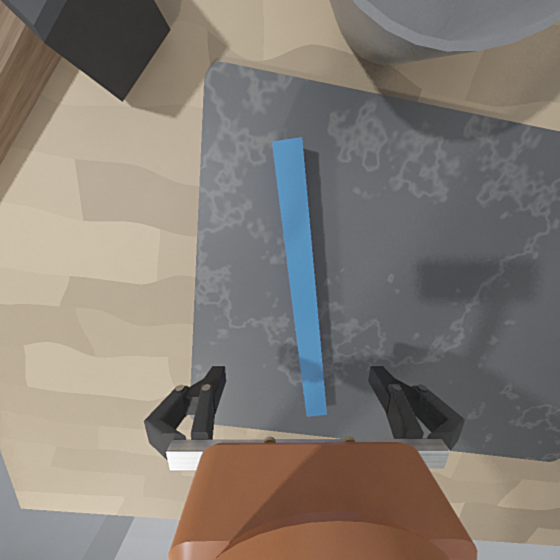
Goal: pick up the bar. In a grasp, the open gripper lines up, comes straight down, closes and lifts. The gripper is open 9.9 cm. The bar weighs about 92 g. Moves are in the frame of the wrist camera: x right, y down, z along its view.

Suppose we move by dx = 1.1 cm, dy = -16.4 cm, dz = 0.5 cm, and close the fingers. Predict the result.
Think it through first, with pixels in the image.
Open fingertips: [243, 140] and [381, 142]
Their height above the table: 1.3 cm
Way in: clear.
The fingers overlap it by 0.7 cm from their tips.
Width at the pads: 2.0 cm
Once gripped, the pads press on it head-on.
Weight: about 92 g
Center of mass: [303, 300], 12.2 cm horizontally from the middle of where it's gripped
The pads can hold that.
Answer: It's held firmly, and lifts cleanly.

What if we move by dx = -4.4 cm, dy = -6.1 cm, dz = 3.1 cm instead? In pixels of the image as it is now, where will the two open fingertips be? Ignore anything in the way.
[183, 284] and [301, 284]

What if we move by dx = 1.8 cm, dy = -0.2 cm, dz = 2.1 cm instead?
[255, 359] and [379, 359]

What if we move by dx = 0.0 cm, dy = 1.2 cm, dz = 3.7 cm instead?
[237, 368] and [350, 368]

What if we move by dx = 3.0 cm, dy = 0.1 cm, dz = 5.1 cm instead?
[272, 349] and [376, 349]

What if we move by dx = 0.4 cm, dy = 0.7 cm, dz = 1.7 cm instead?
[236, 372] and [364, 372]

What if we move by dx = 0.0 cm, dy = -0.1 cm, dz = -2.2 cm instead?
[215, 390] and [386, 390]

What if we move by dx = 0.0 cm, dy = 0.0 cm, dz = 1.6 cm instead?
[231, 364] and [360, 364]

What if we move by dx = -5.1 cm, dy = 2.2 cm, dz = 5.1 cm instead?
[186, 371] and [291, 371]
